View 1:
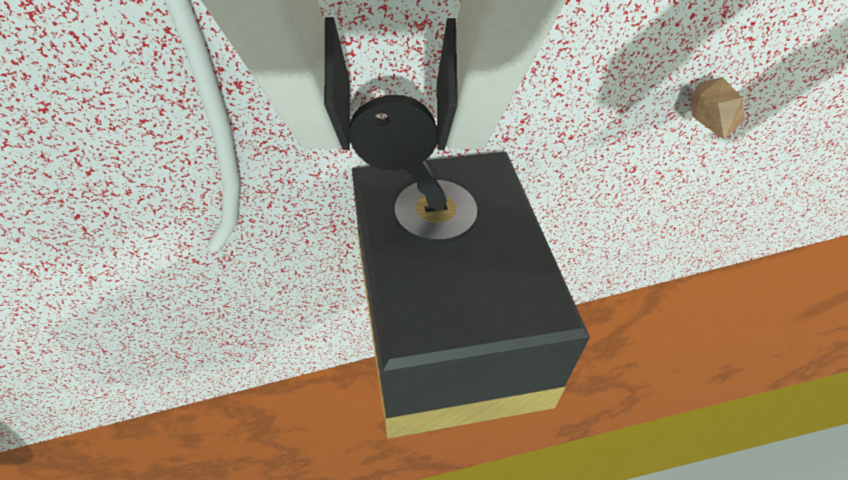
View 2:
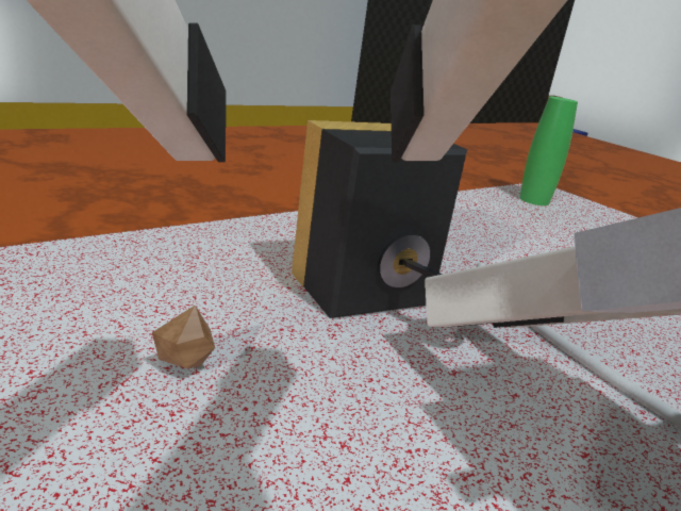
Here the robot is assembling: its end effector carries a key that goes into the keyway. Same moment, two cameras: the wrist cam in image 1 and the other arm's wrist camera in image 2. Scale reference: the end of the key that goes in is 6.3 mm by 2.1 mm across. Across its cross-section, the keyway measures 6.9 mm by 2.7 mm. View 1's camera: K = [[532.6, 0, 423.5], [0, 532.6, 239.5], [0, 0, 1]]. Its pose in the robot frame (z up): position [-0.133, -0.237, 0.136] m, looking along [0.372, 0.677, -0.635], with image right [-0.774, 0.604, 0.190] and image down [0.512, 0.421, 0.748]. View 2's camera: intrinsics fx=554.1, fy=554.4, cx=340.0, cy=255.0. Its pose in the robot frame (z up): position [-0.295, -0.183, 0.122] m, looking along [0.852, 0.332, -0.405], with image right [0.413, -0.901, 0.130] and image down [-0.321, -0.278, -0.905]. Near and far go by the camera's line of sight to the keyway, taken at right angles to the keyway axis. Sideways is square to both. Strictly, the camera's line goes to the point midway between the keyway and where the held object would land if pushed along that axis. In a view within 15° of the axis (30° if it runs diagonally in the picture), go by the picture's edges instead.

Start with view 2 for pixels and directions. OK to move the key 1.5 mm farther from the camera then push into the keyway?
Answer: No. Swing the key's tail end 13.8 deg down in the image and 21.7 deg closer to the camera, pivoting on its tip. Twist it 9.1 deg counterclockwise, as seen from its tail end. Then make that move, and push it straight in.
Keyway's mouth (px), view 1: (435, 207)
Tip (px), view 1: (440, 207)
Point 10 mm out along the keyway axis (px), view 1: (437, 183)
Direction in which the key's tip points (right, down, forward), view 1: [0.40, 0.55, 0.73]
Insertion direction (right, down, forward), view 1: [-0.03, 0.65, 0.76]
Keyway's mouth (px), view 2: (405, 261)
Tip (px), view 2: (404, 261)
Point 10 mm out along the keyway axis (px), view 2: (418, 272)
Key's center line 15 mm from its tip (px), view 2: (434, 274)
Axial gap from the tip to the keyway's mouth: 0.6 mm
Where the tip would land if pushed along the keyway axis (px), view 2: (403, 260)
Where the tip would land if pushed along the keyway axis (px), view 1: (440, 209)
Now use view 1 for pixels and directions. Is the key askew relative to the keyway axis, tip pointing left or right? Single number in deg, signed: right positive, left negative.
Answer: 24.9
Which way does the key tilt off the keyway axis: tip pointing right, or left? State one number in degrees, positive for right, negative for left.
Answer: 24.9
